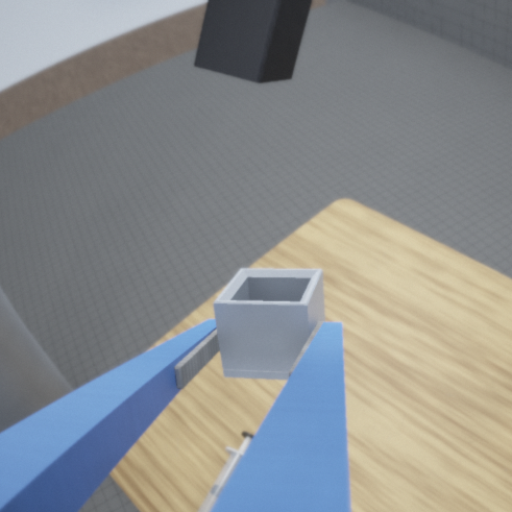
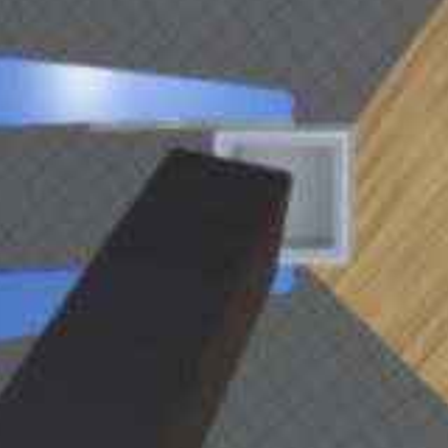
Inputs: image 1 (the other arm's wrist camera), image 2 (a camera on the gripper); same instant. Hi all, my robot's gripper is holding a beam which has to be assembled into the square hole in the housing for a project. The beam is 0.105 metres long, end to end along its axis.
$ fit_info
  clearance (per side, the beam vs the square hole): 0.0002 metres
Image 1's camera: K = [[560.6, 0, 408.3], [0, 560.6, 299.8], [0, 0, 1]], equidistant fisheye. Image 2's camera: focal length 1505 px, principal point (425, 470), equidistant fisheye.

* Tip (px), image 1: (243, 72)
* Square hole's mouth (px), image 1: (270, 284)
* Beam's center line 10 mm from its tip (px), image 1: (252, 34)
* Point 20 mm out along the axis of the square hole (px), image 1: (265, 217)
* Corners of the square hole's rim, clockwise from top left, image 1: (246, 271), (311, 272), (298, 299), (226, 297)
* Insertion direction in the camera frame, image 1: [-0.01, 0.92, 0.40]
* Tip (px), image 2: (222, 217)
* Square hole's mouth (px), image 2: (281, 198)
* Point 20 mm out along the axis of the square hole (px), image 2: (269, 209)
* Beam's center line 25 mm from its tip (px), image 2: (184, 284)
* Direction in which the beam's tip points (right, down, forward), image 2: [0.10, -0.53, 0.84]
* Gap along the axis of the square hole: 60.1 mm
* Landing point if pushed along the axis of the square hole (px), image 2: (266, 181)
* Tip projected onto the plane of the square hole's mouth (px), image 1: (257, 287)
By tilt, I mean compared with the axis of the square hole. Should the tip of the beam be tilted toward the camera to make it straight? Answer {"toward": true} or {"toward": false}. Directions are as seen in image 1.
{"toward": true}
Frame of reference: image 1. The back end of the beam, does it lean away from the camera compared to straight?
No
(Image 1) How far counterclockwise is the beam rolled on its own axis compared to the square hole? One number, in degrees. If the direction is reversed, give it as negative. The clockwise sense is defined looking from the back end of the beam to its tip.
-12
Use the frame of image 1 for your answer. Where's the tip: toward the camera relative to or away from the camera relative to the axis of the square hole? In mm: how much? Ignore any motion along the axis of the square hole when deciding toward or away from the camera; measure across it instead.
1.8 mm toward
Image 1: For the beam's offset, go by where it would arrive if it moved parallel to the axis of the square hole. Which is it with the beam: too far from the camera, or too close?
Too close to the camera, 1.8 mm.
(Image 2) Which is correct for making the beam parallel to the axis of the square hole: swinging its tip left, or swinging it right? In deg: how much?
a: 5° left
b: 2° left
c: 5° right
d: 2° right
a
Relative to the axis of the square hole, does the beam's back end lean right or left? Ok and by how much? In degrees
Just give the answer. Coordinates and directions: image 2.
5° left
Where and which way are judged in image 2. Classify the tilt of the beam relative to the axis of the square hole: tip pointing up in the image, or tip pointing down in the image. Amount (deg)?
16° up
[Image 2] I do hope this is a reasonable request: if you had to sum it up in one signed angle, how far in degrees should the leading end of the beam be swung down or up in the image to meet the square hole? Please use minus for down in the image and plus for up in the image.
-16°
